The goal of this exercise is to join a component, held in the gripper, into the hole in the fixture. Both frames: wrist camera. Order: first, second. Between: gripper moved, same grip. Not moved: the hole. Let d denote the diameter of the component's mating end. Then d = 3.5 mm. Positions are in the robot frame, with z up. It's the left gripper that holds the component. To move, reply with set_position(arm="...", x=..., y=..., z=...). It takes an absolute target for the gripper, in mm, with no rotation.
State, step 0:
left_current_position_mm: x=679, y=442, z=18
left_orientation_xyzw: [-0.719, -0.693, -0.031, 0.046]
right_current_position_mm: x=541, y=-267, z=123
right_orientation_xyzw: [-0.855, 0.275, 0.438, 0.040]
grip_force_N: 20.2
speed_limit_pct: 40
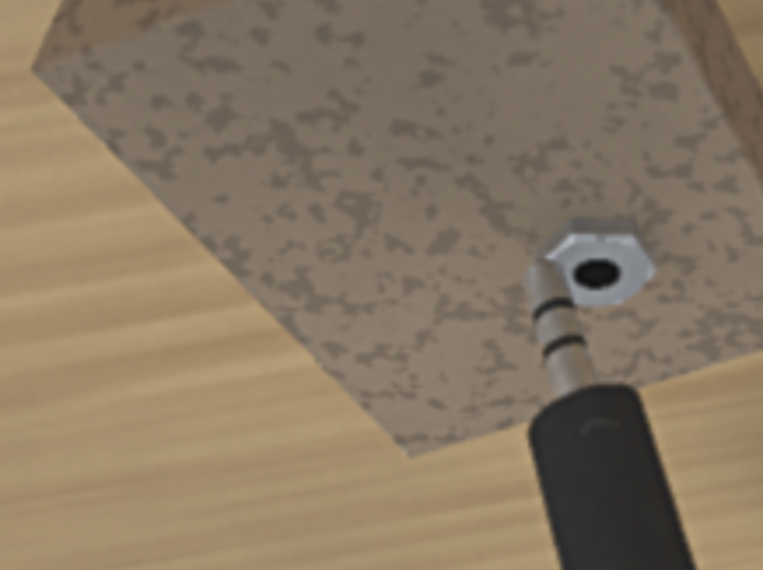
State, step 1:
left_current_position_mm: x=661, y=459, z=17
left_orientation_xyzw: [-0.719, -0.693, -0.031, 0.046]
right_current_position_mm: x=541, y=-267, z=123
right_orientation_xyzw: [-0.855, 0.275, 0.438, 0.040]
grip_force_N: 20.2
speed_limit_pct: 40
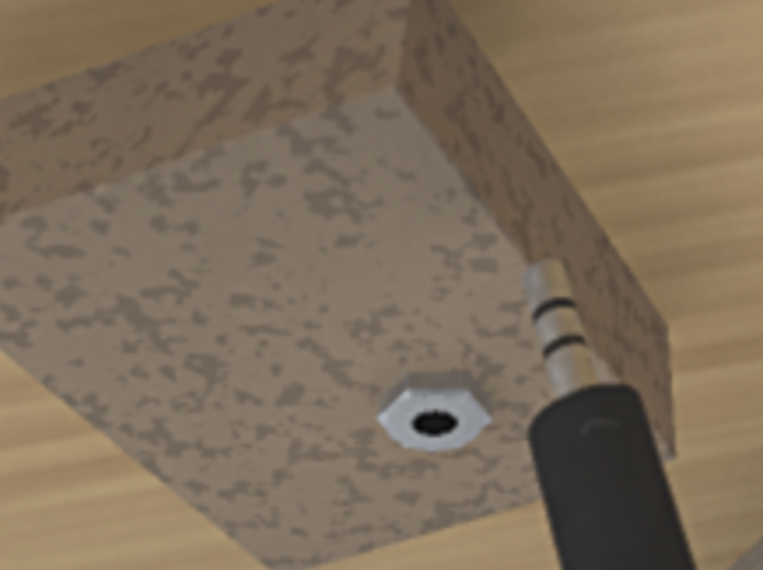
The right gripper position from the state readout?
x=541, y=-267, z=123
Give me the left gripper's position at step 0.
x=679, y=442, z=18
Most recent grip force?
20.2 N
